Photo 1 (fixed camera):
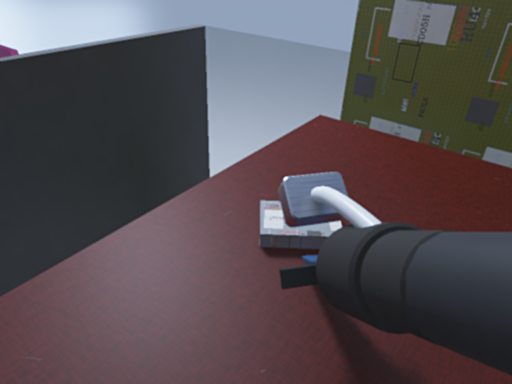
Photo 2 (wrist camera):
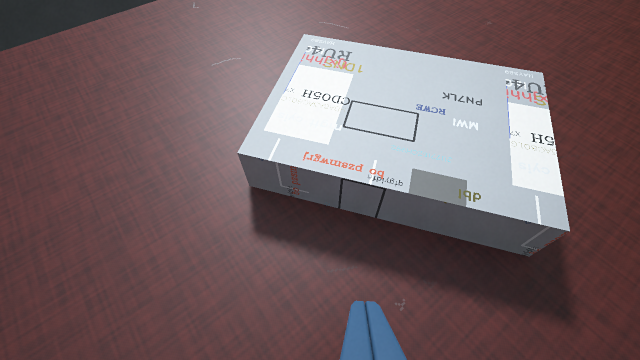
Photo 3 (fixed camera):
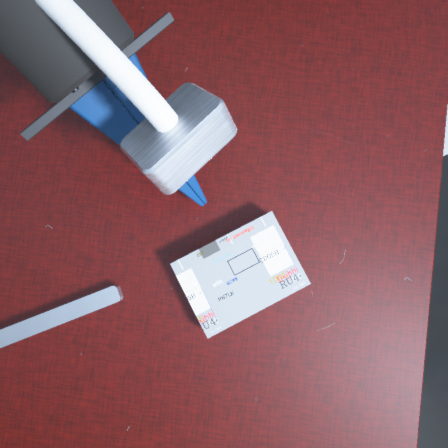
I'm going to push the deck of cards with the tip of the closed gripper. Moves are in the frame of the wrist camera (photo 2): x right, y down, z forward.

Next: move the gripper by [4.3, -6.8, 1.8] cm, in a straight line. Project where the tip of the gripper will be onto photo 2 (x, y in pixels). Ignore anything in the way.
[494, 63]

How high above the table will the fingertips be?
3.7 cm

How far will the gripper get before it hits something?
All the way
